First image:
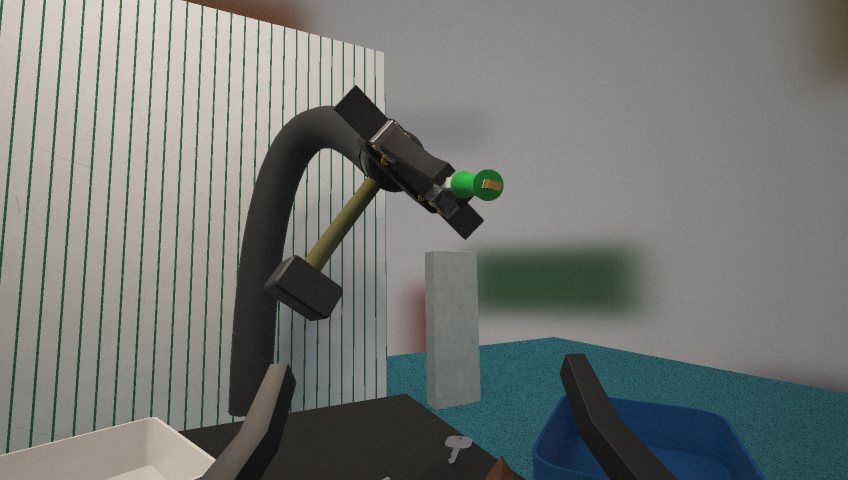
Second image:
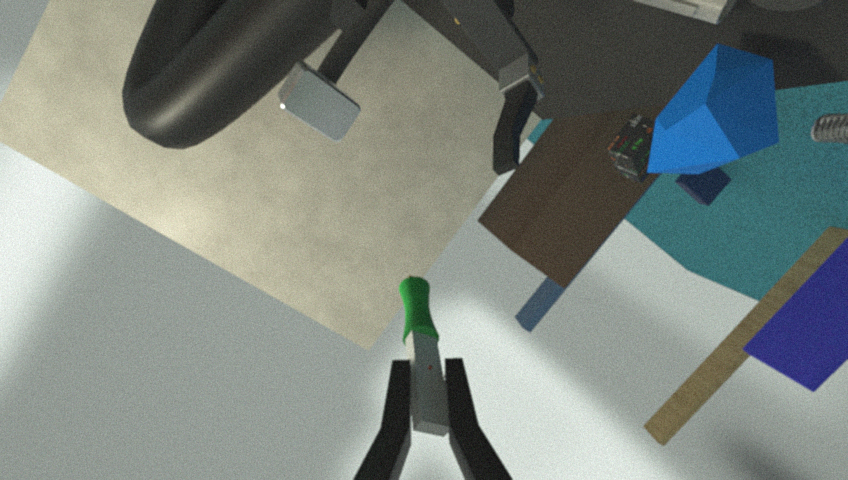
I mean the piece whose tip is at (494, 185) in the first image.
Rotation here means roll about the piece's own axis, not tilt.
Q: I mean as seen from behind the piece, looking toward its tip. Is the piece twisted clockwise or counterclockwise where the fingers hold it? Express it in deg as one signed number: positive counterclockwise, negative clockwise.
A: -31
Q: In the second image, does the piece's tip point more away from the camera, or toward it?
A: away
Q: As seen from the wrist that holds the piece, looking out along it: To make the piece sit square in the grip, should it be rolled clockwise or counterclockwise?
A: counterclockwise
